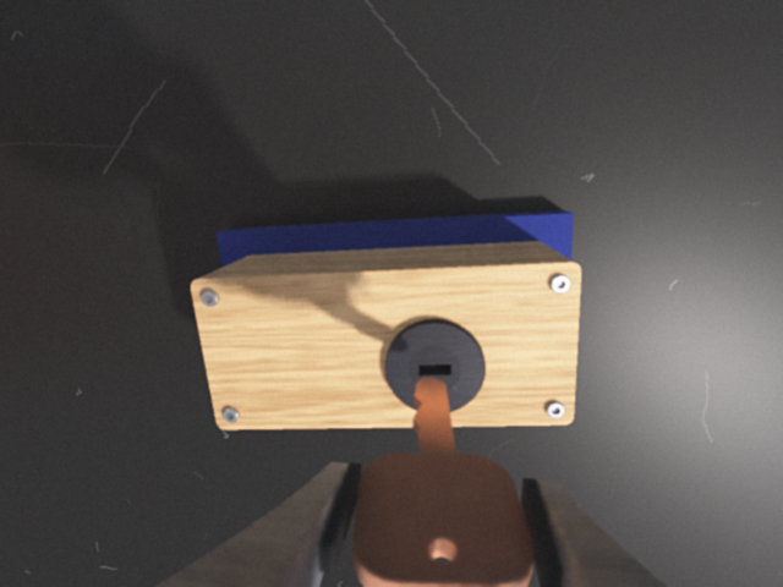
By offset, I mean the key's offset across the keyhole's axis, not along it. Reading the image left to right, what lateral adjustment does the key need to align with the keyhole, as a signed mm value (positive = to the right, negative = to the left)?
+1.9 mm
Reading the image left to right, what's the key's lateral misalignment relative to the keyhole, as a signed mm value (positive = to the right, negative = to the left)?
-1.9 mm
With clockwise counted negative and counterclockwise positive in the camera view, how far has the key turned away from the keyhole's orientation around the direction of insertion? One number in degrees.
-4°
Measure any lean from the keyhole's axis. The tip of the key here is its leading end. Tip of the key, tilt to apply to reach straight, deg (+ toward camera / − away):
-4°
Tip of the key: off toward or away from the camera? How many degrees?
Toward, 4°
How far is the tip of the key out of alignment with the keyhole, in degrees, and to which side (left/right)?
3 degrees, left
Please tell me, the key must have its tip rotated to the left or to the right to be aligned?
To the right.
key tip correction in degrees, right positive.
3
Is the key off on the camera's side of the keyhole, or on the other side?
the camera's side
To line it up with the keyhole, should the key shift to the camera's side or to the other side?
the other side
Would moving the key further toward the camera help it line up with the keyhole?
No
